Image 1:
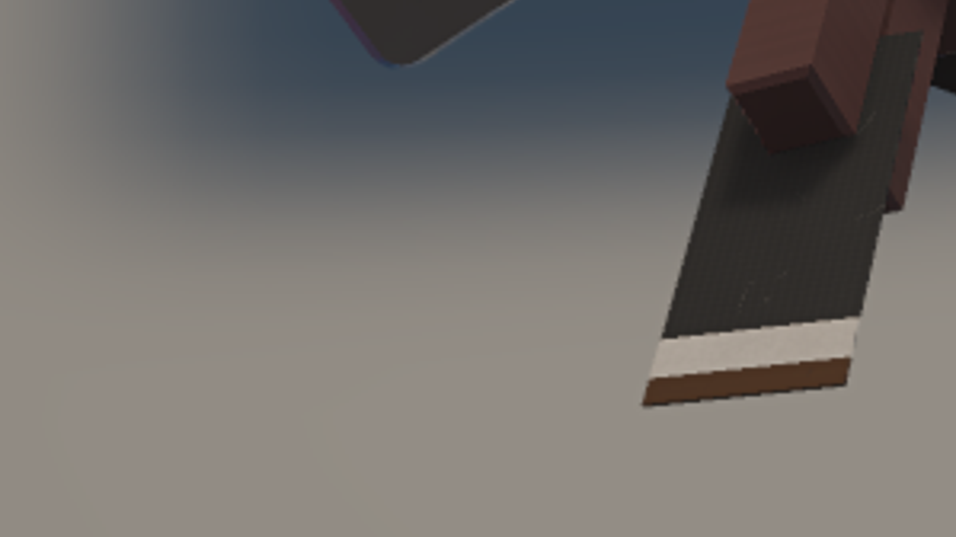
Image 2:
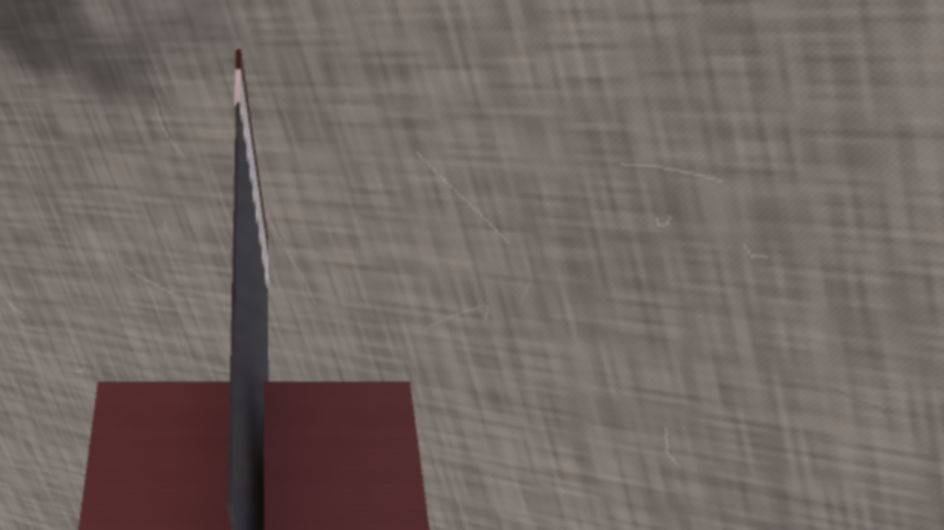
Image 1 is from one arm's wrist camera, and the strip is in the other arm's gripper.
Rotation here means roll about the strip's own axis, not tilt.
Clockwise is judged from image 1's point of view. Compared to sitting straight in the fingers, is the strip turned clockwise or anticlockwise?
clockwise
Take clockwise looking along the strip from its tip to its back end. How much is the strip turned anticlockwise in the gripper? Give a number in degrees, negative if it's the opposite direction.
-7
